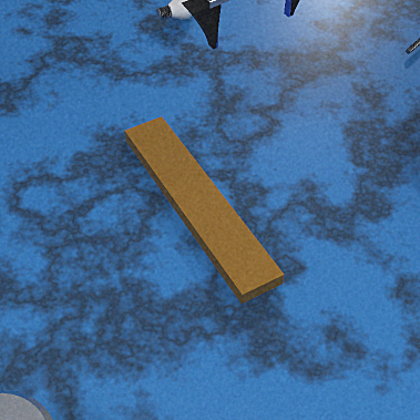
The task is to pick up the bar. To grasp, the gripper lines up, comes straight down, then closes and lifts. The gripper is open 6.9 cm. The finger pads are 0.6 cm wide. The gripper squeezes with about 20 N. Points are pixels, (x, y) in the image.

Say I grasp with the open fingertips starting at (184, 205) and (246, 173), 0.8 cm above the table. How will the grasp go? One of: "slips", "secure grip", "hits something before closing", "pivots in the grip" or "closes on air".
hits something before closing
